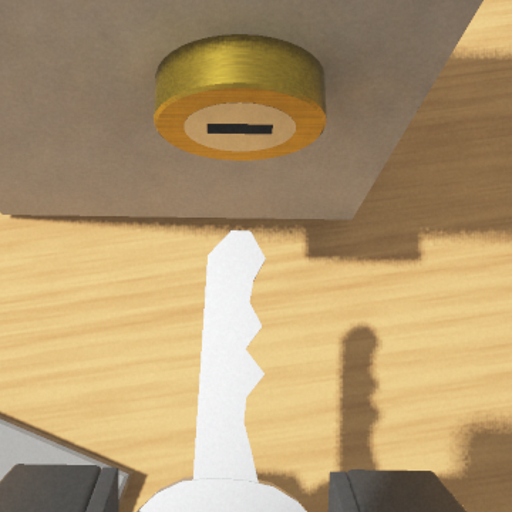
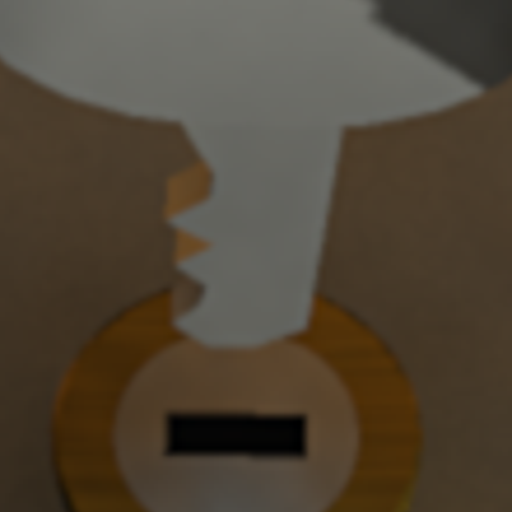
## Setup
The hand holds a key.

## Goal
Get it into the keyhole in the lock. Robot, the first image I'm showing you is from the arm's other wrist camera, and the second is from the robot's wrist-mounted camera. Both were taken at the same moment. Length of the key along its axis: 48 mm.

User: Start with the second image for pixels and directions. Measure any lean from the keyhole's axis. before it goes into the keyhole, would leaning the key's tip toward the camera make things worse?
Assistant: yes
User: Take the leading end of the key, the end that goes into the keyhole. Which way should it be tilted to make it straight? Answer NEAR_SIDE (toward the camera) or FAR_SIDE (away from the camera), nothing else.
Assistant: FAR_SIDE
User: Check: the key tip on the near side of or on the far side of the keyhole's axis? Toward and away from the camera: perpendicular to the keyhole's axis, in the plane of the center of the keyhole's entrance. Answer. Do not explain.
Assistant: far side
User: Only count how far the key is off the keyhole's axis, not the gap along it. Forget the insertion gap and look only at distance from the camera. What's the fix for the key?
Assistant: Move it toward the camera.
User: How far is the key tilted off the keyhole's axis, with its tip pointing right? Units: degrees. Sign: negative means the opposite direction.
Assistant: -2
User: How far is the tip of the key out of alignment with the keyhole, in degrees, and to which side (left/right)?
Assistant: 2 degrees, left
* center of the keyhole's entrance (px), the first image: [239, 128]
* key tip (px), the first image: [240, 233]
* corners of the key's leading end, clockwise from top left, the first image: [231, 230], [250, 231], [249, 235], [231, 234]
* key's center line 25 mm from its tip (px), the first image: [228, 467]
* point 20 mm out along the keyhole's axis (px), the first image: [238, 297]
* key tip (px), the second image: [230, 328]
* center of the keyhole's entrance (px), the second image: [236, 435]
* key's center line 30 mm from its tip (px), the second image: [257, 43]
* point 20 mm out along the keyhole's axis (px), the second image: [234, 322]
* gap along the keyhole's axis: 12.1 mm
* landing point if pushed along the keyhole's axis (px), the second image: [231, 395]
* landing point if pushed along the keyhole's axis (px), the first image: [241, 137]
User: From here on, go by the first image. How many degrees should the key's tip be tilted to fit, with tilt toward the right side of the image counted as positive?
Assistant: -2°
